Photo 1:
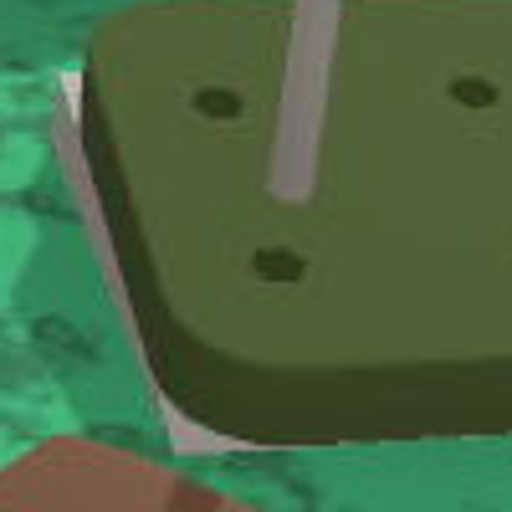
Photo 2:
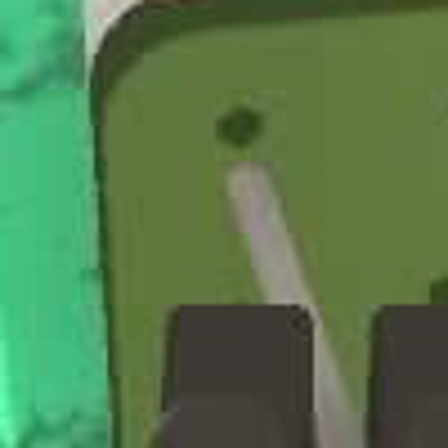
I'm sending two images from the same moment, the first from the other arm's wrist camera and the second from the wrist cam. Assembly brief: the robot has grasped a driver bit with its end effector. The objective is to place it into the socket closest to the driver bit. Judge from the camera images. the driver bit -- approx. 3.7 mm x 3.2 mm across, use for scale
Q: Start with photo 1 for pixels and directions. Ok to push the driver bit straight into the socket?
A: No. Move the driver bit 1.2 mm away from the camera. Then slide it straight in.
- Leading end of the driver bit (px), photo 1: [290, 191]
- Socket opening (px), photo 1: [277, 264]
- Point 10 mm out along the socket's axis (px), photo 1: [293, 163]
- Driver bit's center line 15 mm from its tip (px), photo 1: [314, 32]
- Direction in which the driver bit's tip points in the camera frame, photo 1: [-0.08, 0.82, 0.57]
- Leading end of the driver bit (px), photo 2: [245, 179]
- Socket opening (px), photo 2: [239, 128]
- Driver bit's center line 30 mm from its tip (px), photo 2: [329, 416]
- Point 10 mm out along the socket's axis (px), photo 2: [263, 193]
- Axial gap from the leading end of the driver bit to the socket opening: 8.2 mm
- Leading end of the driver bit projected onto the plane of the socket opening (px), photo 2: [226, 127]
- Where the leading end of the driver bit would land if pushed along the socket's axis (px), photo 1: [278, 273]
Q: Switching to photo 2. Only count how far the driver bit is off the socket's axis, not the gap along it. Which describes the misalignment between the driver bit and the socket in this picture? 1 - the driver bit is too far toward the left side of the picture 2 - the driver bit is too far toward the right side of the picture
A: 1
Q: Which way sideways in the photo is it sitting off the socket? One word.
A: left
